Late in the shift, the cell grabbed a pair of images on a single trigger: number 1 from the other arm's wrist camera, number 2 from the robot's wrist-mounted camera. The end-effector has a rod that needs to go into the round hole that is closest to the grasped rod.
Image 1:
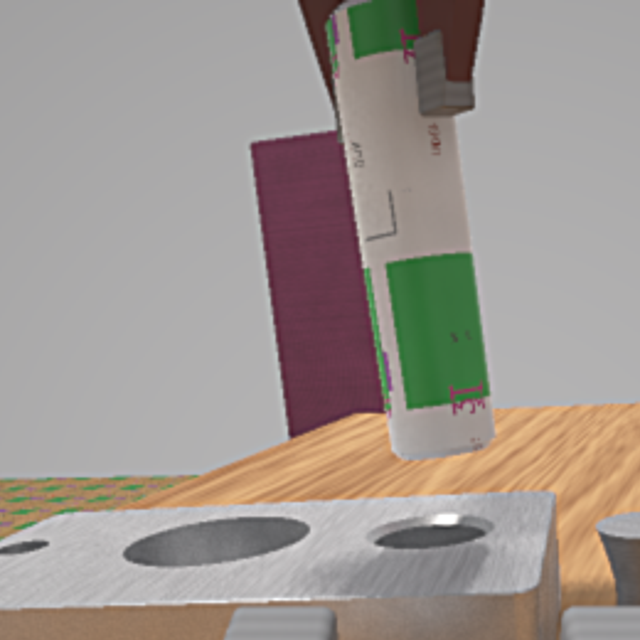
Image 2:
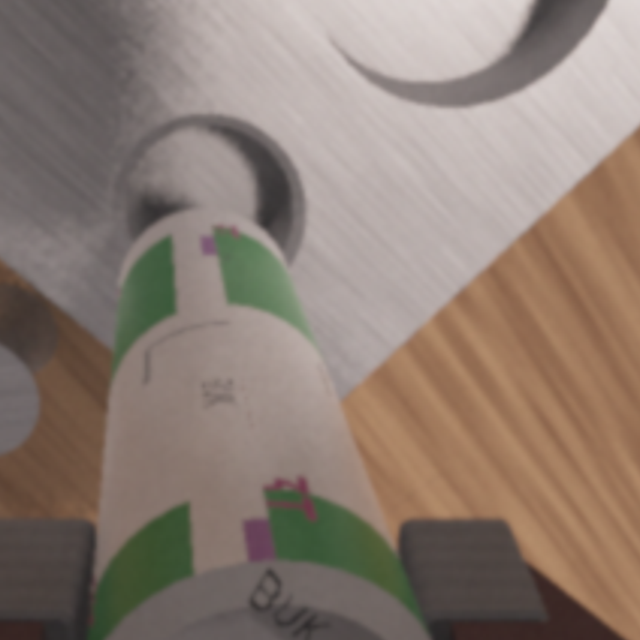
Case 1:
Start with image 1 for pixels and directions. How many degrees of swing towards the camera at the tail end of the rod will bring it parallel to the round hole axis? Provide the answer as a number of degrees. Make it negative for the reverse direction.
3
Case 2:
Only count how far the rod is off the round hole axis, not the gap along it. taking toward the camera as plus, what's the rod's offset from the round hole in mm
-3.2 mm
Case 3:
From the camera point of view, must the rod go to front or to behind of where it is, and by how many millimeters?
To front, 3.2 mm
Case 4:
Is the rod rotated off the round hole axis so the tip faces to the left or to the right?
Right
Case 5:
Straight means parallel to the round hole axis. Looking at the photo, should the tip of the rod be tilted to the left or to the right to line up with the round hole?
To the left.
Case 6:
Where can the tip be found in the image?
(445, 451)
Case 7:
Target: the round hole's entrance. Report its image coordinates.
(429, 530)
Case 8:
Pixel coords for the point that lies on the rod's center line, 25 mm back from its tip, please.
(430, 345)
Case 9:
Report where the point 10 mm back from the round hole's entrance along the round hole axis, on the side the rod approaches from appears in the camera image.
(426, 490)
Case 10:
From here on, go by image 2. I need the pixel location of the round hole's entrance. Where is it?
(209, 215)
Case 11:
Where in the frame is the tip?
(204, 290)
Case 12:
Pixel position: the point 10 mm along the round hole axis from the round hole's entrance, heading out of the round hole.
(207, 232)
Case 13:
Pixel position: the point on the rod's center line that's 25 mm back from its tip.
(213, 351)
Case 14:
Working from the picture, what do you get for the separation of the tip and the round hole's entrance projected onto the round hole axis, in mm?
18.3
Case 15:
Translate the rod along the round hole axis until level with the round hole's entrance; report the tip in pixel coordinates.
(208, 253)
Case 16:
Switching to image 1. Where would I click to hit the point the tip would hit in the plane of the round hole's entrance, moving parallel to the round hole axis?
(451, 525)
